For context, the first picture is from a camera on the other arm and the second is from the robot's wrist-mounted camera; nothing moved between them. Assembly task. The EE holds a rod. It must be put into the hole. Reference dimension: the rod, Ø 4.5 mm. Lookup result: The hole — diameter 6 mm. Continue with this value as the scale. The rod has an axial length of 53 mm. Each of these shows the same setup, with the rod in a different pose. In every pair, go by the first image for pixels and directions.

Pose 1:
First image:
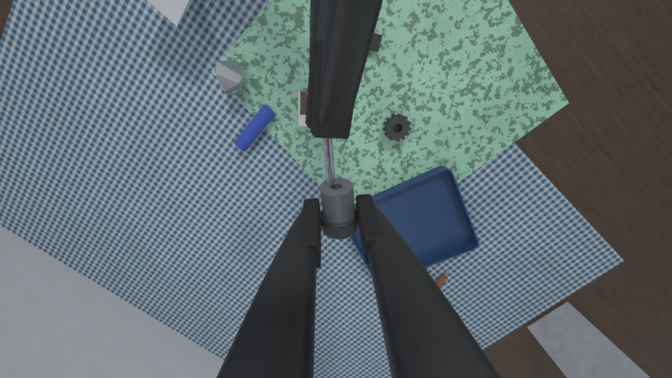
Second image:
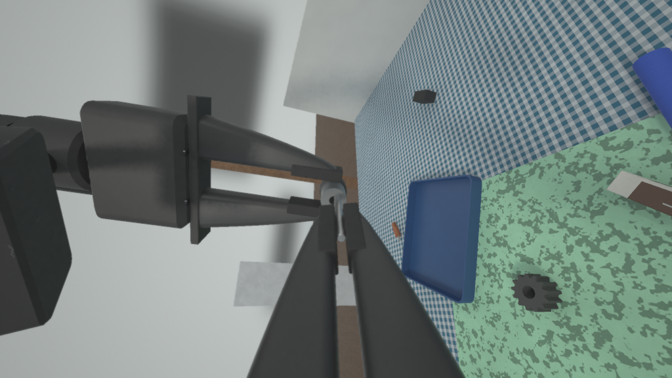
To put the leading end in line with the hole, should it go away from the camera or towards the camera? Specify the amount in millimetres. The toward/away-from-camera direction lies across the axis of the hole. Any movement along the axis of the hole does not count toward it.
towards, 2.0 mm
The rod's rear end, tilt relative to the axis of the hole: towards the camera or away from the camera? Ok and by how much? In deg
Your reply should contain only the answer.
away, 1 degree
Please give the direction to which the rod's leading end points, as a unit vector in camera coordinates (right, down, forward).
[0.06, 0.85, 0.53]
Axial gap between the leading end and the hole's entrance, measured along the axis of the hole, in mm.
0.2 mm

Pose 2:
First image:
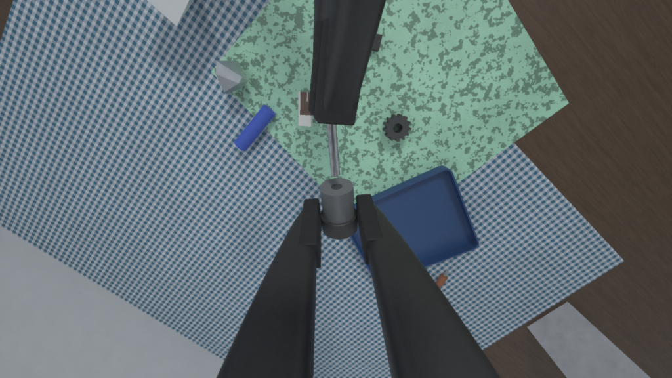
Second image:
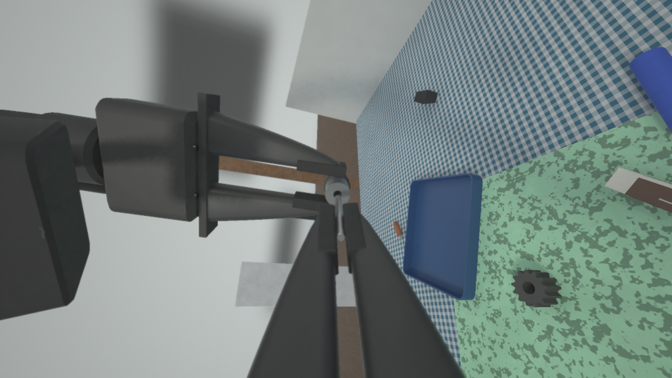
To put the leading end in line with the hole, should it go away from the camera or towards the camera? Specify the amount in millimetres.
0.0 mm
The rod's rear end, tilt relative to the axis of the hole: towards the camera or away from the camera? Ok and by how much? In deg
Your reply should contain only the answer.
0 degrees
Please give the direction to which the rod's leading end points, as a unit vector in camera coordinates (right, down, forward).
[0.07, 0.84, 0.54]
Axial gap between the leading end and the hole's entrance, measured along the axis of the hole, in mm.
6.7 mm

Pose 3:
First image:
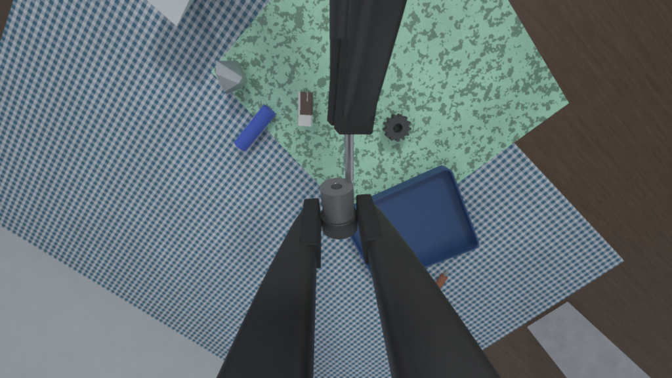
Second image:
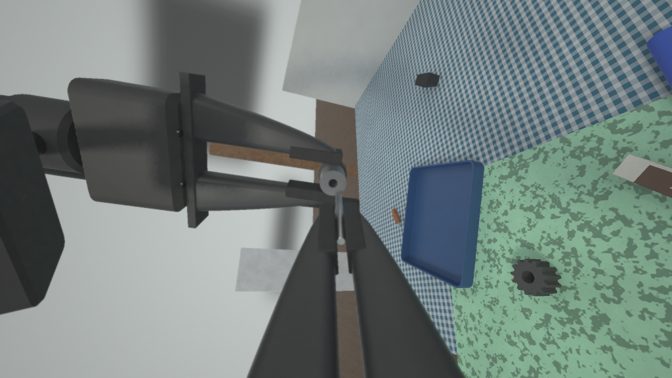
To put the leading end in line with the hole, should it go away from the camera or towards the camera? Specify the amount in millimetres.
towards, 4.8 mm
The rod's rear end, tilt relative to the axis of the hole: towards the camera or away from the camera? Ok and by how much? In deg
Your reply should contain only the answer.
0 degrees
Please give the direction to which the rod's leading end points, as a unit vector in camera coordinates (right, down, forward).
[0.03, 0.84, 0.54]
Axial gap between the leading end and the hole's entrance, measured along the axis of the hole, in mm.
0.2 mm

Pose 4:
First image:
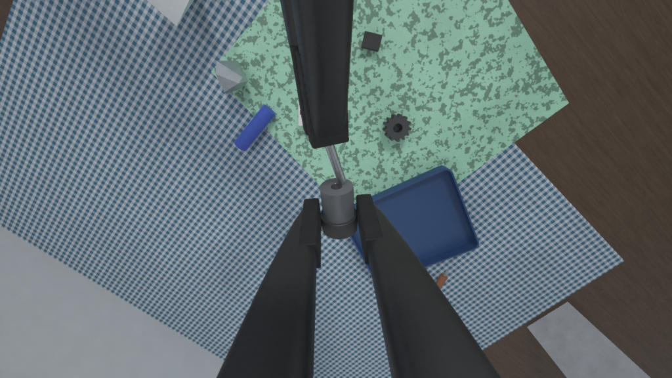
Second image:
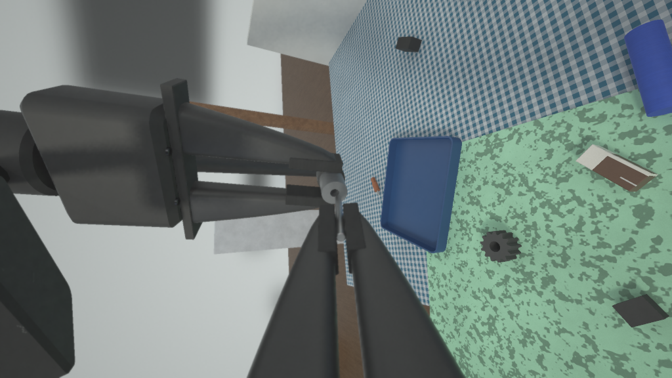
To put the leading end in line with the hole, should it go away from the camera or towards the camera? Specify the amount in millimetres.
towards, 2.7 mm
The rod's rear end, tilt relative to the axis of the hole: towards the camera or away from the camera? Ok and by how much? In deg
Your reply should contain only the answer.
towards, 10 degrees
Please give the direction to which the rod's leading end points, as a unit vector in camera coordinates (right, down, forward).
[0.27, 0.71, 0.65]
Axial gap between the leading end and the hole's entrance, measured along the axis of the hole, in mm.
0.8 mm

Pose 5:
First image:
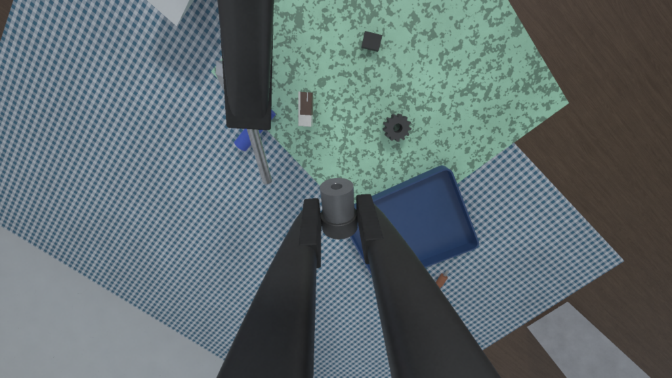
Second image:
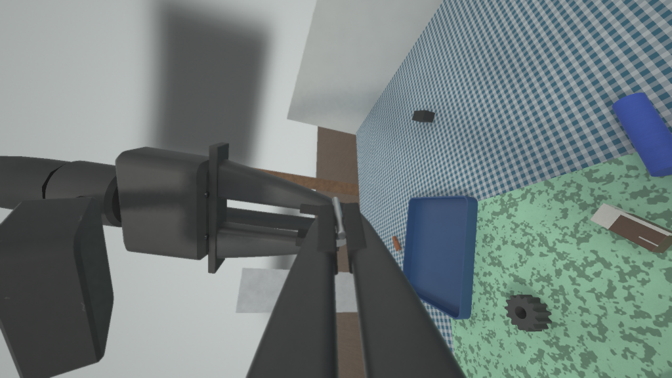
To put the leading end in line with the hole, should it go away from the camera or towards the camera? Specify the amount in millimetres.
away, 2.4 mm
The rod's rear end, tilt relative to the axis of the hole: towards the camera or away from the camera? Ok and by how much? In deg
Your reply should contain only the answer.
away, 2 degrees
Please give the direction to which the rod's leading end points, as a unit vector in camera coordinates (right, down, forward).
[0.11, 0.86, 0.50]
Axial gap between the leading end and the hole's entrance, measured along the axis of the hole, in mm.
9.7 mm
